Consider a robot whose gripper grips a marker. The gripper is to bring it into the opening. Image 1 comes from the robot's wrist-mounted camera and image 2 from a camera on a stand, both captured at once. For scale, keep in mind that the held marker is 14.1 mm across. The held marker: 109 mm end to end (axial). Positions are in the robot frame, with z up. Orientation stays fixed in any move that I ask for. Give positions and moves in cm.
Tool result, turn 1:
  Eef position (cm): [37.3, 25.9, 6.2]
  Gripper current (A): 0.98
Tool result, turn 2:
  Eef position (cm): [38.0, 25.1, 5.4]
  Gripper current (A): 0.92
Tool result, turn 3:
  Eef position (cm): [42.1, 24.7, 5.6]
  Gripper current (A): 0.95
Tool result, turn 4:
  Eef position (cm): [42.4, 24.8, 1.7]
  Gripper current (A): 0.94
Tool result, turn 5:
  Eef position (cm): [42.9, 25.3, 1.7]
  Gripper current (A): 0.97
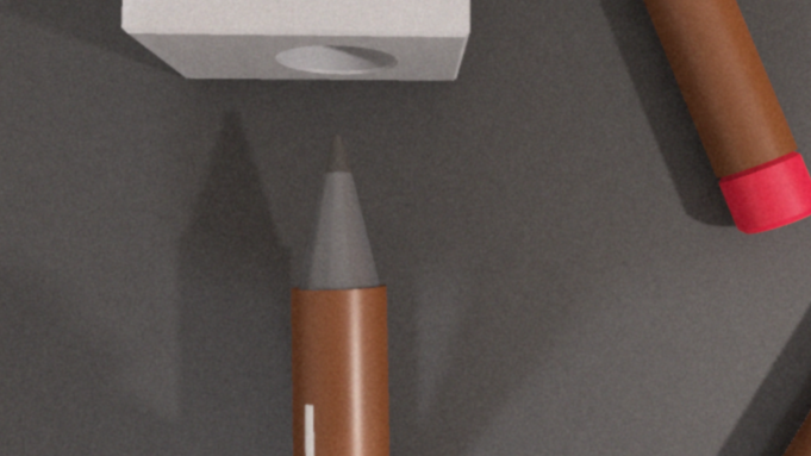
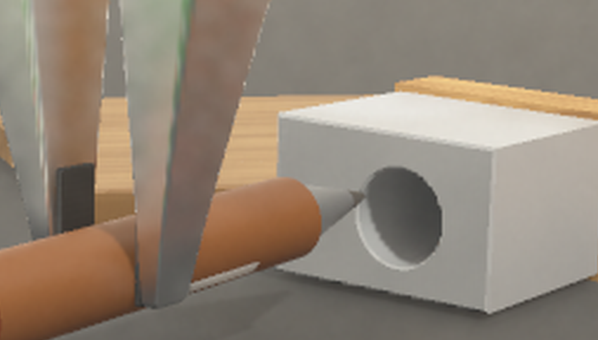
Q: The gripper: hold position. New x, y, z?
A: [42.9, 25.3, 1.7]
